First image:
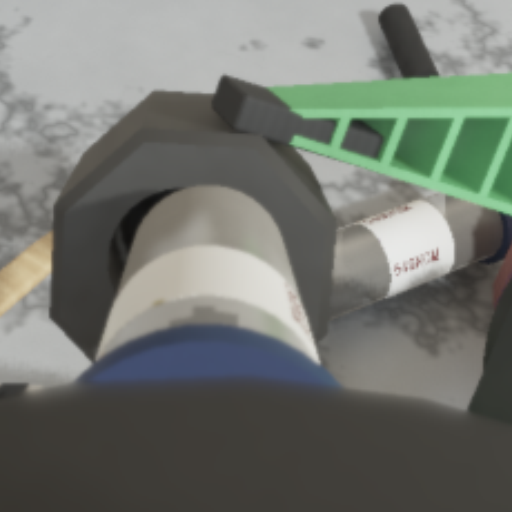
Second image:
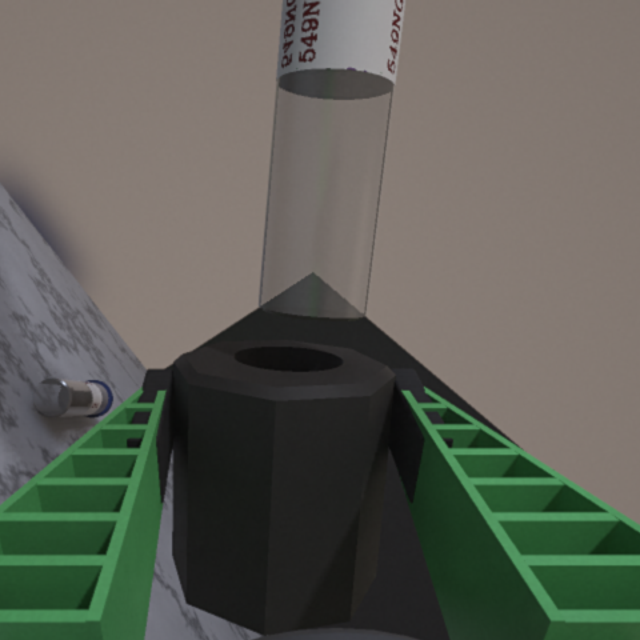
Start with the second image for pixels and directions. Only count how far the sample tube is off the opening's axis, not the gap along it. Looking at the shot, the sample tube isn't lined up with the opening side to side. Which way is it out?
Right
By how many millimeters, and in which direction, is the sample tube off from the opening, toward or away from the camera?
2.5 mm toward the camera
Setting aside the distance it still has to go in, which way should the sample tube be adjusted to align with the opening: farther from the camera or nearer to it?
Farther
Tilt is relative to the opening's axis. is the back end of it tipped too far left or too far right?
right
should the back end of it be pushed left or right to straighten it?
left
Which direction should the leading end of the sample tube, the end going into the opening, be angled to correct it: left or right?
right
